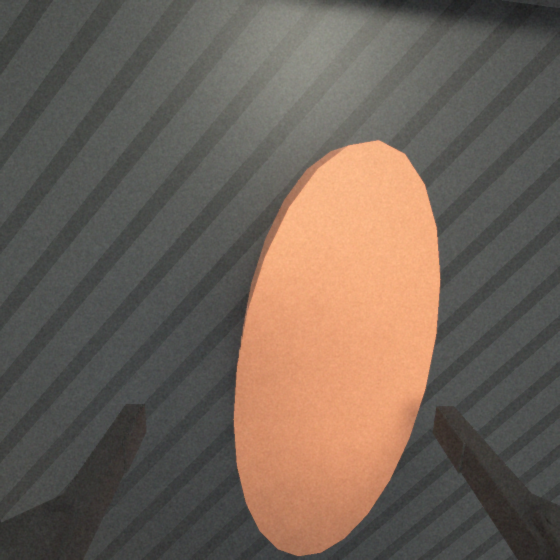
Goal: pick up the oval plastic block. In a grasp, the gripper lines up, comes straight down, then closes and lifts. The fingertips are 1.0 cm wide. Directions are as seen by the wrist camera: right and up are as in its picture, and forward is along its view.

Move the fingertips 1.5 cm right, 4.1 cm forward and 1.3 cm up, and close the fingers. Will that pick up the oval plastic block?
Yes.

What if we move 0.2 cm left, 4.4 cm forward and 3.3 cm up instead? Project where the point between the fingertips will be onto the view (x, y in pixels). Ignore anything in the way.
(283, 308)

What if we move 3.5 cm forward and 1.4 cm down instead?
(289, 423)

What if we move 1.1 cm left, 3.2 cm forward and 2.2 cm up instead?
(262, 337)
